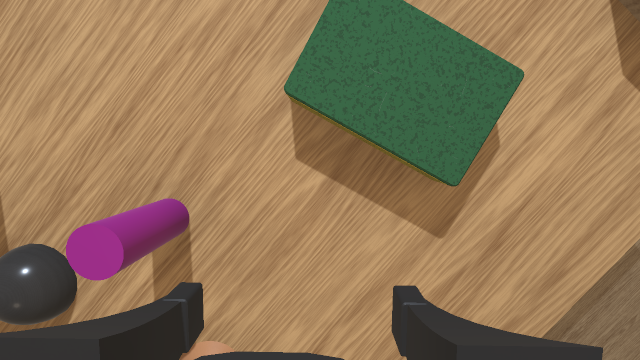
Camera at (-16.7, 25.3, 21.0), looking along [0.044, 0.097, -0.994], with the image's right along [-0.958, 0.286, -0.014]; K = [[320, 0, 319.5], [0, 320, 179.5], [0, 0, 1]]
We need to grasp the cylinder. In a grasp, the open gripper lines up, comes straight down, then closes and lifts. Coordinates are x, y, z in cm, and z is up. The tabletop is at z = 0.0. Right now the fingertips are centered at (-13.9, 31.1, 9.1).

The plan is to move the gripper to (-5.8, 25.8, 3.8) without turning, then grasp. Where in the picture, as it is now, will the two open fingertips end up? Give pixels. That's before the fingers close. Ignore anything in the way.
(71, 210) and (204, 212)

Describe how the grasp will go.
It's held firmly, and lifts cleanly.
